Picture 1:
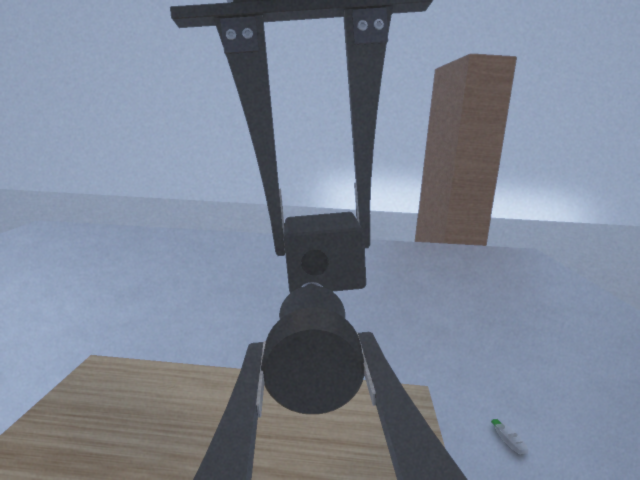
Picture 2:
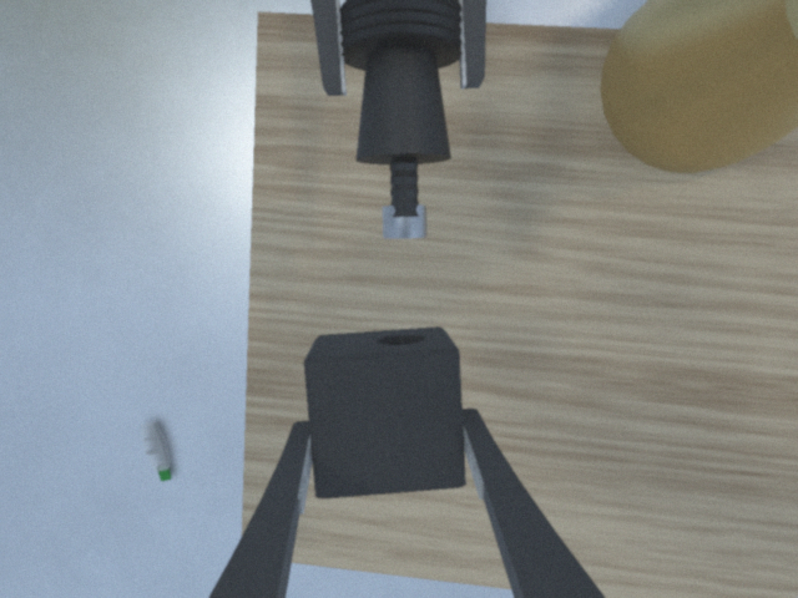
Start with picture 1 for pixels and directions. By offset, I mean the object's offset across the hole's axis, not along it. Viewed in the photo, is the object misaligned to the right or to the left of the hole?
Left
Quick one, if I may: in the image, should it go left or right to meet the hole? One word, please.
right
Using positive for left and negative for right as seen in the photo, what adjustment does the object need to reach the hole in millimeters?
-3.1 mm
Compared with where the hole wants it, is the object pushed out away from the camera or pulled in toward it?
Pushed out
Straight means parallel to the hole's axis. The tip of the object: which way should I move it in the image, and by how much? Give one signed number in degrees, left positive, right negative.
2°
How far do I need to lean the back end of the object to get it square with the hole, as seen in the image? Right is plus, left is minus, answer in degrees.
2°
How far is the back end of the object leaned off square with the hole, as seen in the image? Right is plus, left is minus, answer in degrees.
-2°
